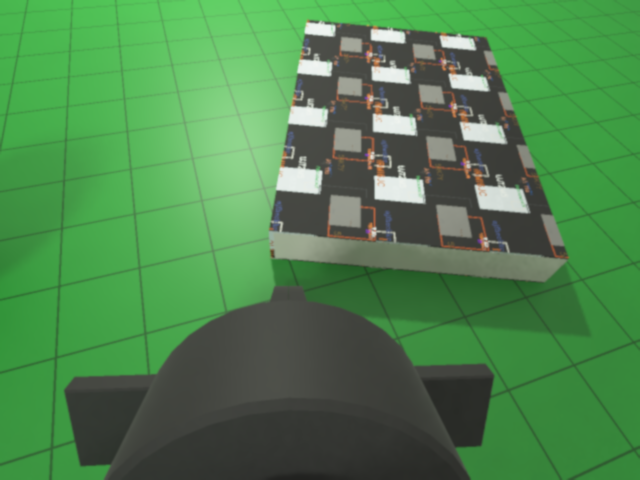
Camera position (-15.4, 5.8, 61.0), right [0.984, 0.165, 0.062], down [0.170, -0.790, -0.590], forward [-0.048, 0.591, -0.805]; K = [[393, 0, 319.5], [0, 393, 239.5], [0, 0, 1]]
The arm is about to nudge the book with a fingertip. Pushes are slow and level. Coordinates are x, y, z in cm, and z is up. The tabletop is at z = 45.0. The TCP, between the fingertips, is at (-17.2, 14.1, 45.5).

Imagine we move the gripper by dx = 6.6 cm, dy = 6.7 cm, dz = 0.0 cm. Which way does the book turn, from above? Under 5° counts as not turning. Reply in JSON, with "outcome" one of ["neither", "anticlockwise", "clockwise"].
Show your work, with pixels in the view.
The push goes from (288, 292) to (434, 205).
In the view, it goes mostly right.
The center of mass is at (401, 124). Projected to the push's height, it's at (399, 132).
The push's line passes below the center of mass.
Pushing right, below the center of mass, turns it counterclockwise.
Answer: {"outcome": "anticlockwise"}
